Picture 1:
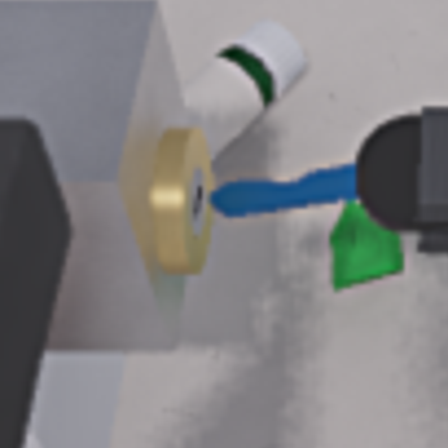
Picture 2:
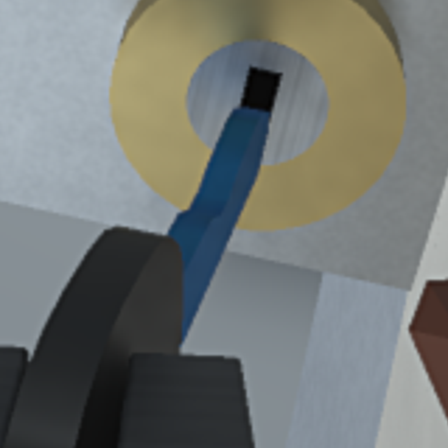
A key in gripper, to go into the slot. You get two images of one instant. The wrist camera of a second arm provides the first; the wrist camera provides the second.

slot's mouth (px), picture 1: (198, 201)
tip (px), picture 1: (211, 201)
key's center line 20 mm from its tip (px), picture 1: (319, 185)
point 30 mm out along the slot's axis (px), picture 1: (367, 201)
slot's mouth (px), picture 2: (257, 103)
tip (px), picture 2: (255, 119)
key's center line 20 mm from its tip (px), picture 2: (187, 258)
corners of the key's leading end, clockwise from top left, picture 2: (241, 107), (269, 112), (268, 132), (240, 127)
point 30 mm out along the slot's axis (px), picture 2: (236, 357)
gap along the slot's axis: 2.4 mm
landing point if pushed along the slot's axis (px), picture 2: (256, 104)
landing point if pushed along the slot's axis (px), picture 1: (197, 201)

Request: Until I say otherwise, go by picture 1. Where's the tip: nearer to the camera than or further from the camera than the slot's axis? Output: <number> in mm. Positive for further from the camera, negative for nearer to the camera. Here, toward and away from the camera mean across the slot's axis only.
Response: -0.1

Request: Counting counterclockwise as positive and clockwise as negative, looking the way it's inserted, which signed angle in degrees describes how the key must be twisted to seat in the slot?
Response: -9°

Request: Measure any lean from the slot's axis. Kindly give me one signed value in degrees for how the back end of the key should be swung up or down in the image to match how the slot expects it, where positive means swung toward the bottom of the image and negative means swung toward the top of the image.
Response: +8°

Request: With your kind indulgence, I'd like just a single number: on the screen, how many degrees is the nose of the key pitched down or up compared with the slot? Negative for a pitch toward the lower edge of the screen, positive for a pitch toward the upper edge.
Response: -8°

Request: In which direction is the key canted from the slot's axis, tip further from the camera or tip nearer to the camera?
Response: further

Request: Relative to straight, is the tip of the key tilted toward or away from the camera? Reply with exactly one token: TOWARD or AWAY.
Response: AWAY
